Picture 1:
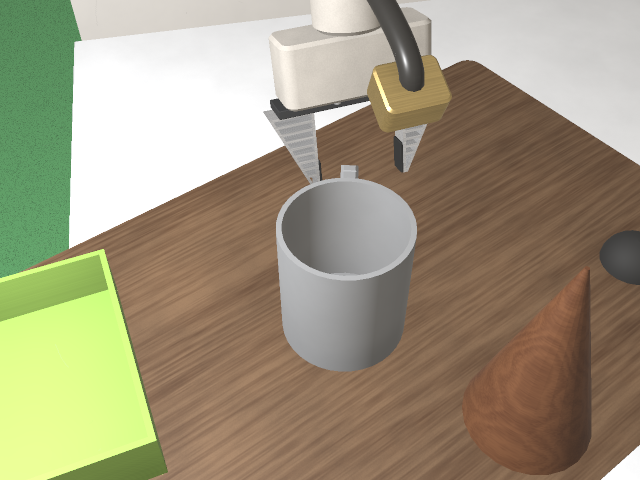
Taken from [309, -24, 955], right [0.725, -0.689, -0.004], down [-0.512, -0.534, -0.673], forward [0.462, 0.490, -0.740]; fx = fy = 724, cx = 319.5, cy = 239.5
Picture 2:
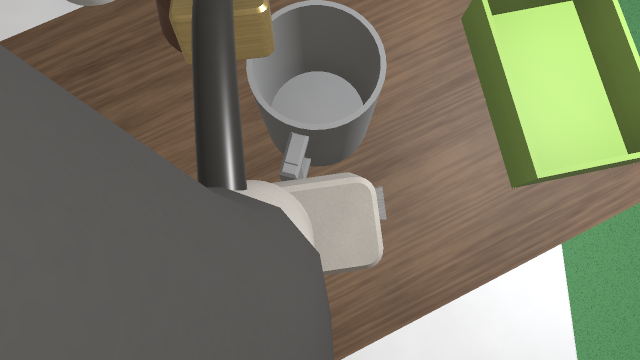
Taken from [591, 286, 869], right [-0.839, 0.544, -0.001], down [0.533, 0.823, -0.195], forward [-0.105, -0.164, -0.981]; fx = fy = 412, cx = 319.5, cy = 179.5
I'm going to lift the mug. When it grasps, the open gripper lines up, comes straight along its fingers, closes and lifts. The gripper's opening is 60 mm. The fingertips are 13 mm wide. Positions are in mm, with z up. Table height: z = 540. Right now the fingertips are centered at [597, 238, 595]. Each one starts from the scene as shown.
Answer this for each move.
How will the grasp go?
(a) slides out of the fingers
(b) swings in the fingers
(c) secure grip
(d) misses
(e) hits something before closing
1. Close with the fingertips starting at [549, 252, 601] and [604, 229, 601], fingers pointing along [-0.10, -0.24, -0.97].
a
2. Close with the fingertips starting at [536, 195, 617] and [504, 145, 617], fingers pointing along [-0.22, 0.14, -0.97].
c
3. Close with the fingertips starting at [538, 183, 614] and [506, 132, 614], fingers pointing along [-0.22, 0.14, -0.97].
c
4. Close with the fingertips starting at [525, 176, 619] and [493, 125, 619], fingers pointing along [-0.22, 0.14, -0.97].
c
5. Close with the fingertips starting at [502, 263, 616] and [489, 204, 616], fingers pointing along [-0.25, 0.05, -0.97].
e
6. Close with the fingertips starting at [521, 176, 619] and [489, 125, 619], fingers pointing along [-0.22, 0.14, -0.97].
c
